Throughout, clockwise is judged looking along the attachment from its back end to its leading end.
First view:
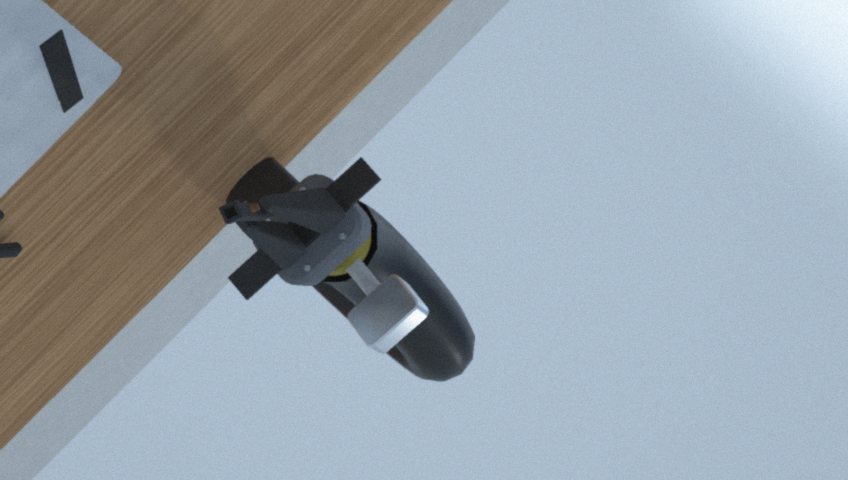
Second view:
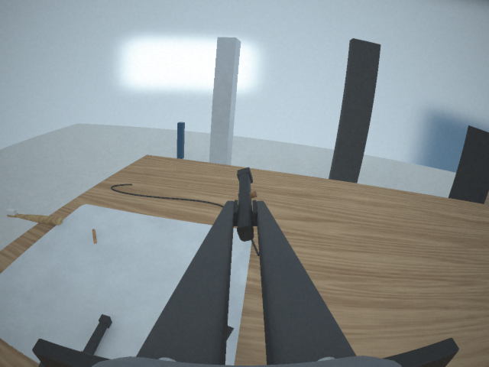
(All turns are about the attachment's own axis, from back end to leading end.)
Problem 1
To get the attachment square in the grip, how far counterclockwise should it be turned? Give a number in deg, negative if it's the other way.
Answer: -16.9
